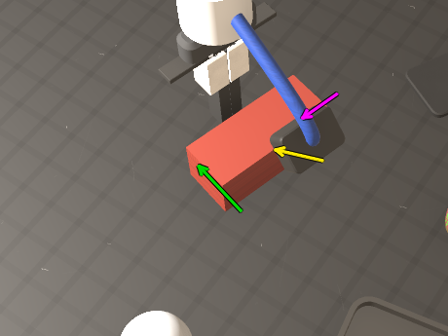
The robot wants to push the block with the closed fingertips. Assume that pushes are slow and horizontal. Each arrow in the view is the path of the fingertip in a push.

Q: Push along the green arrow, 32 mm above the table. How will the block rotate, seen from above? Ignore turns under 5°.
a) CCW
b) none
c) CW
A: c
